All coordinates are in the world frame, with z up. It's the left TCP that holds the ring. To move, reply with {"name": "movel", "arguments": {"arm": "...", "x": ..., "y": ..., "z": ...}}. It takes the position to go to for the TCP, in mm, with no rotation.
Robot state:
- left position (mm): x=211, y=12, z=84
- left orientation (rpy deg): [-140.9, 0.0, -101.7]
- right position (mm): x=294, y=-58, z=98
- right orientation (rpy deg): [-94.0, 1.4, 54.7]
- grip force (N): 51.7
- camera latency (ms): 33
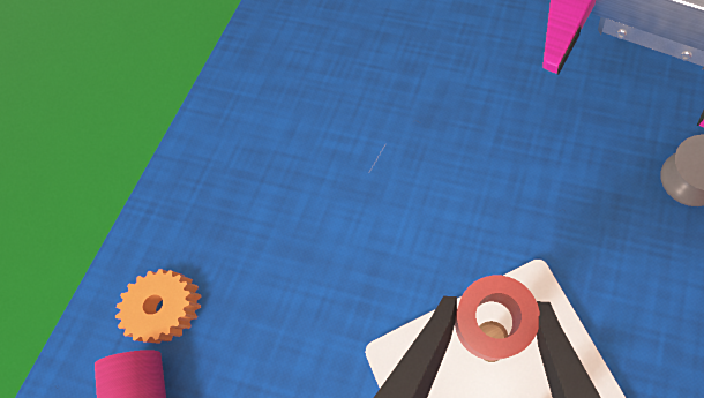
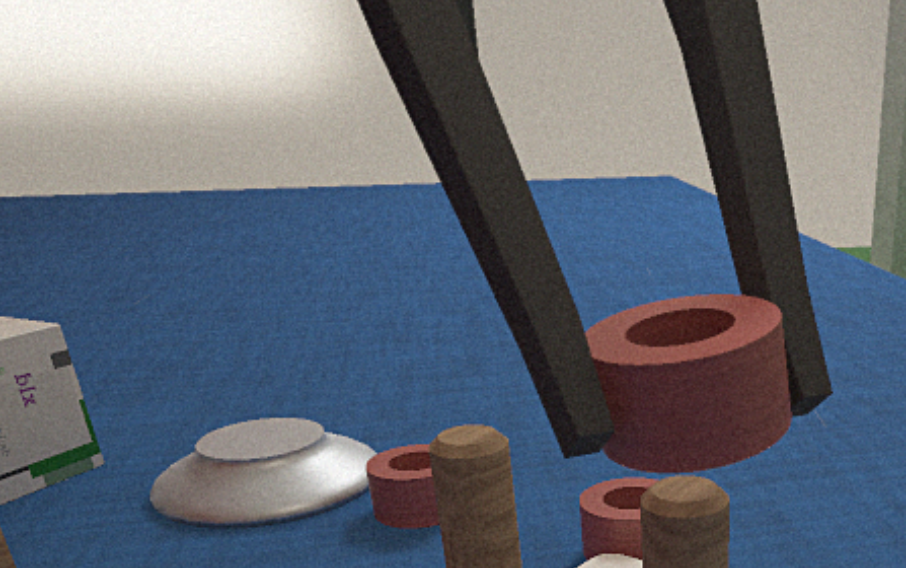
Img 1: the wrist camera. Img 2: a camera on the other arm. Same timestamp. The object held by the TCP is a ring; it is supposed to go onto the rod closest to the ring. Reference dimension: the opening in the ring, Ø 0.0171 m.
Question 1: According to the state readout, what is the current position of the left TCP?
x=211, y=12, z=84

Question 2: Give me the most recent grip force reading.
51.7 N

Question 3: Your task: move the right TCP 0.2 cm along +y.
{"name": "movel", "arguments": {"arm": "right", "x": 294, "y": -56, "z": 98}}
